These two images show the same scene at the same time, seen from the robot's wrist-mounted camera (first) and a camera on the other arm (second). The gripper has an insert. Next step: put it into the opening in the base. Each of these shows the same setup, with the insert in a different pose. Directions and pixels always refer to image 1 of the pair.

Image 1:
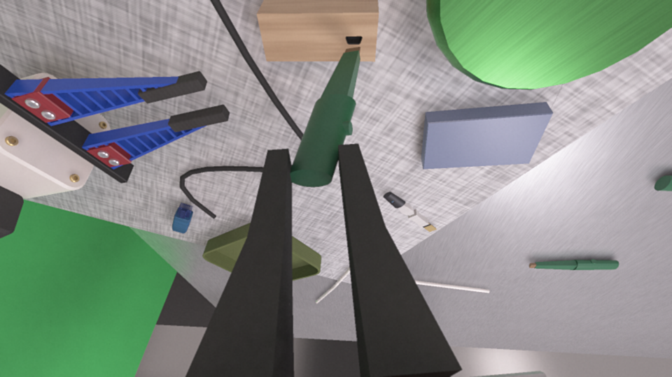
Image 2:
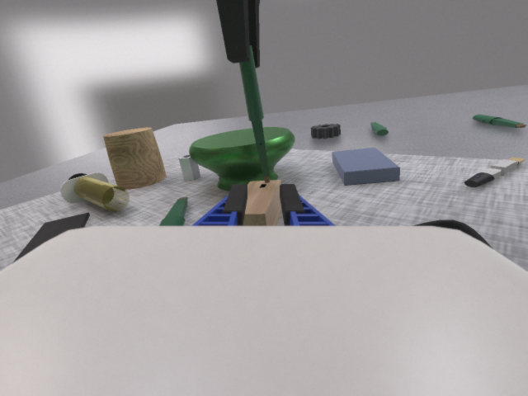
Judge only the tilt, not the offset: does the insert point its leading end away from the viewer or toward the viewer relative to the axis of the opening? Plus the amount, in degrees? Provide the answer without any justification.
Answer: 0°
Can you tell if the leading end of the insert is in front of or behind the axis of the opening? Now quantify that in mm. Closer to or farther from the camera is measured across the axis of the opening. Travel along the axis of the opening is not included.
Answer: behind, 3.5 mm
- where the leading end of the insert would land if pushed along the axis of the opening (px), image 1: (353, 47)
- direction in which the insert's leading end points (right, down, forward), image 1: [0.21, -0.75, 0.62]

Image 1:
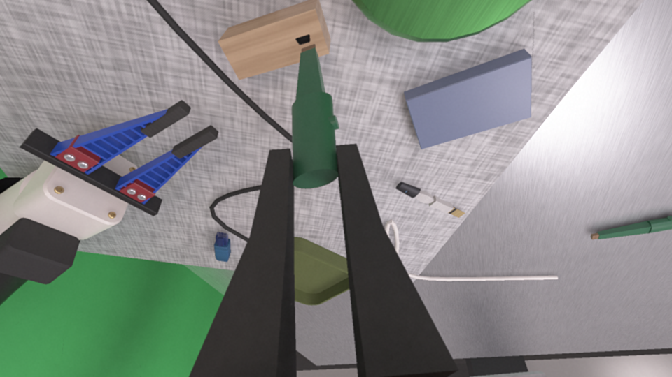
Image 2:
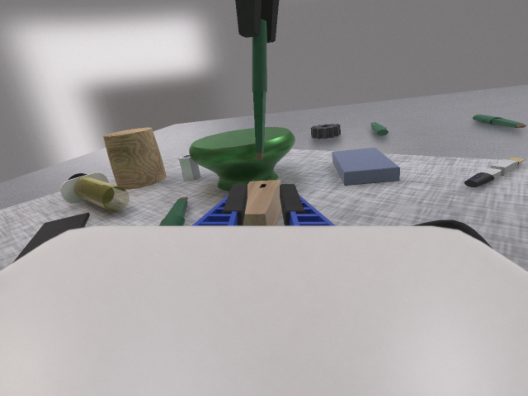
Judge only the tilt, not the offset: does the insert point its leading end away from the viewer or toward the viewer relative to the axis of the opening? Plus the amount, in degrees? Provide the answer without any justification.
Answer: toward, 3°
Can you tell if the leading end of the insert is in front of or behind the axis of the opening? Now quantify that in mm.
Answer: in front, 4.1 mm
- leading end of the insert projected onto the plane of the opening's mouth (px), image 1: (312, 35)
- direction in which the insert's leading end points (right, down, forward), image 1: [-0.07, -0.77, 0.63]
